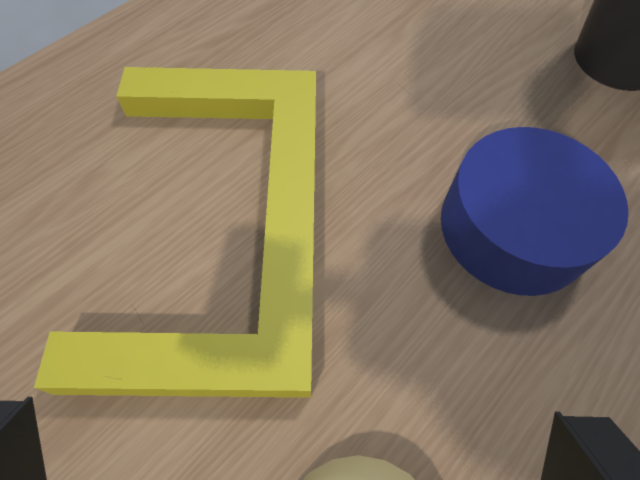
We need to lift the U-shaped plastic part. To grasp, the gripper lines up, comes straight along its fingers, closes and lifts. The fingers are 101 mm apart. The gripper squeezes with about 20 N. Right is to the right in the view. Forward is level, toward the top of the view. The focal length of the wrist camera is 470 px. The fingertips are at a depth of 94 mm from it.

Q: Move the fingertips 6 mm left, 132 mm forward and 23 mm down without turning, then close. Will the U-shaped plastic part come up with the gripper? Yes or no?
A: No
